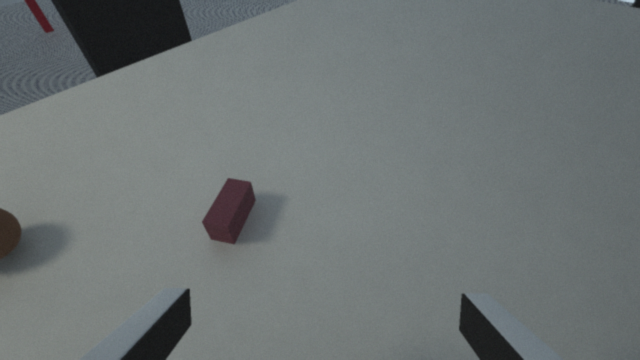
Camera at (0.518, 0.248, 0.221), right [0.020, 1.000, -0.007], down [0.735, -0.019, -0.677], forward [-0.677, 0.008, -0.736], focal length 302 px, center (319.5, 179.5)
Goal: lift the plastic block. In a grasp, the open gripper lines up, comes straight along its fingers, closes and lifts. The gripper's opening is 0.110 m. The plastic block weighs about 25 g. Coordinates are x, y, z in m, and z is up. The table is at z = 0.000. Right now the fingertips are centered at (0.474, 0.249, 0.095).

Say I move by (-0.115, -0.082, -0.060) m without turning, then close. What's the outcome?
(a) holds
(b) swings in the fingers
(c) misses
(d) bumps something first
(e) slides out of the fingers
c

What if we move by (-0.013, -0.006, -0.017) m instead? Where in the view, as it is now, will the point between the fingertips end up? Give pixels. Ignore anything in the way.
(310, 294)

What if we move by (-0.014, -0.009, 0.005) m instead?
(301, 272)
